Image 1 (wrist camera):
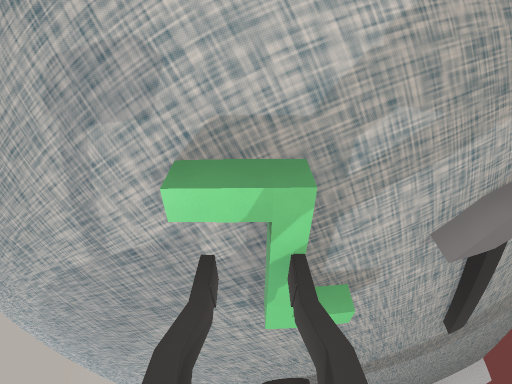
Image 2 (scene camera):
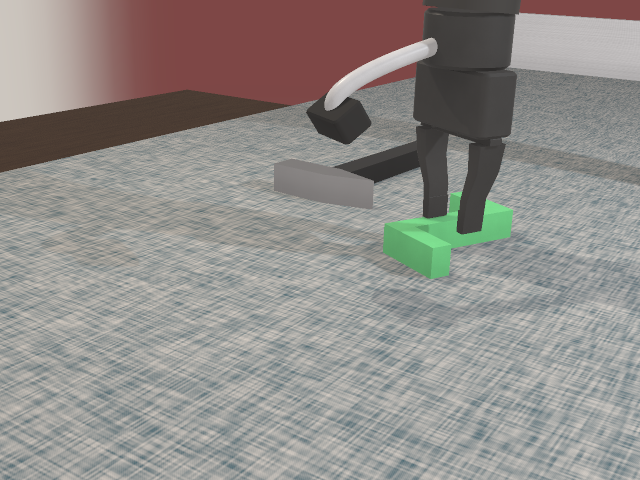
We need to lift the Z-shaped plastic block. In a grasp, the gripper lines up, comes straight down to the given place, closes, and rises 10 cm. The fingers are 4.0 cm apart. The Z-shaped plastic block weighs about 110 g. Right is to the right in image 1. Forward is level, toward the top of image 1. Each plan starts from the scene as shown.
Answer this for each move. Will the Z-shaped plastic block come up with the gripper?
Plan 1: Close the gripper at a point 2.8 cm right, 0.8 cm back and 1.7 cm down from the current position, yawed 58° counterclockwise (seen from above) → No
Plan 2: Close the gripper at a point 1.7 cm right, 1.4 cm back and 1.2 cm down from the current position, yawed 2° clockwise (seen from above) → Yes
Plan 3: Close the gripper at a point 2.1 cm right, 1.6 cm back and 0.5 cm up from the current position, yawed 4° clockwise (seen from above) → No
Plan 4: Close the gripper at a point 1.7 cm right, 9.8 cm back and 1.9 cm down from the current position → No
